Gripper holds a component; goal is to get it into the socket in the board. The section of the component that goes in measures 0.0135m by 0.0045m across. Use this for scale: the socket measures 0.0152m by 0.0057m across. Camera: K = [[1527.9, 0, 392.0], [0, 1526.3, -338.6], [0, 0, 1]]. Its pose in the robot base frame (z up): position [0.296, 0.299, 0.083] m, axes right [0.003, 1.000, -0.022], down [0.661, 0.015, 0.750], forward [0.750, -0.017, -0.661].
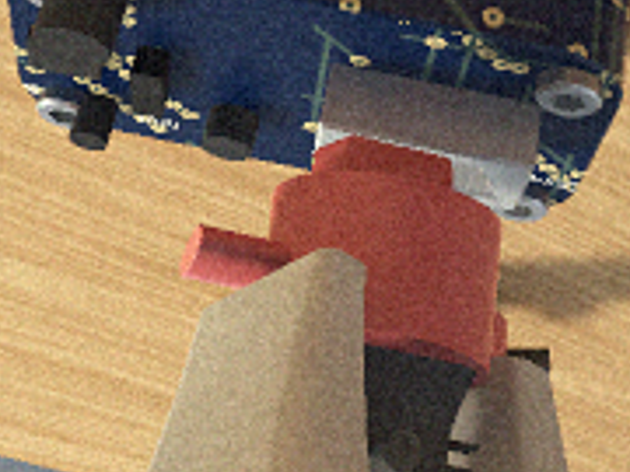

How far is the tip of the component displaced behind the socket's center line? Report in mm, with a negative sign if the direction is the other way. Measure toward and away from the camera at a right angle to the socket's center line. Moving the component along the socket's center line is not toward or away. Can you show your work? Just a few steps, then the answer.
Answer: Tip at (393, 154), socket at (419, 170)
Gap along the axis ≈ 2.6 mm
Pushed straight in, it lands at (397, 128)
Its miss has a component of 37.3 px toward the viewer
Scale that way ≈ 4.65 px/mm
Offset = 37.3 / 4.65 = 8.0 mm
So: -8.0
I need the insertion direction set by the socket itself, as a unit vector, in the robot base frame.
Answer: [0.02, 0.14, -0.99]
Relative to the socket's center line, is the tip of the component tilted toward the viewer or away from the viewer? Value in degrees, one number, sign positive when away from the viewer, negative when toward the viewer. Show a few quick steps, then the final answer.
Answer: If it were straight, the component would be seen about 66° from end-on
It's seen about 66° from end-on
Its rear end leans 66 - 66 = 0°
So: 0
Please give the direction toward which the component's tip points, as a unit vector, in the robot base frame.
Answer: [0.01, 0.07, -1.00]
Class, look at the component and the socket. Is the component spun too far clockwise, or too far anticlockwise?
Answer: clockwise
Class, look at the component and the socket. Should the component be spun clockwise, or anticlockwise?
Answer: anticlockwise
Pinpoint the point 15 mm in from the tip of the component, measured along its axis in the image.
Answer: (376, 327)
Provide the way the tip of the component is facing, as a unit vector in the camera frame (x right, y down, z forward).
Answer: [0.09, -0.74, 0.66]
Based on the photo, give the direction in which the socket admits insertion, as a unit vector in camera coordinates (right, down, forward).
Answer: [0.16, -0.73, 0.66]
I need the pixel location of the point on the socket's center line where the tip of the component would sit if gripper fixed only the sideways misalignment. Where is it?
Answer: (415, 196)
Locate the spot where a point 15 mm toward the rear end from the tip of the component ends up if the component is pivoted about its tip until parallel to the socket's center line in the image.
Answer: (364, 325)
